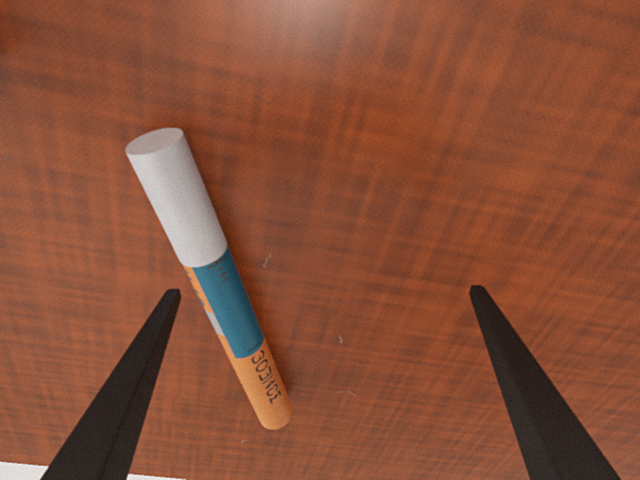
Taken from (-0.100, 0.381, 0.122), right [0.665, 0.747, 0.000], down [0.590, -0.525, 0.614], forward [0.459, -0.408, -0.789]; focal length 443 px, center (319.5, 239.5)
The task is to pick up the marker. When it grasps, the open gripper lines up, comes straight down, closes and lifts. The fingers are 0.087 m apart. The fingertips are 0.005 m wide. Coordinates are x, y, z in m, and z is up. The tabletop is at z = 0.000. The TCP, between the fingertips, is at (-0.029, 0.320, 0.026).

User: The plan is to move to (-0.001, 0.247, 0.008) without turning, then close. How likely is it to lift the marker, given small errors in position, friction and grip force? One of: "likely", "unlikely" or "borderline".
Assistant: likely

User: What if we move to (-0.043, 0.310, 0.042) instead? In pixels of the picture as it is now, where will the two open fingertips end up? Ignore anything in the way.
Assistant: (100, 323) and (424, 319)

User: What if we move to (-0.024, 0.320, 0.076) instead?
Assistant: (141, 465) and (542, 462)
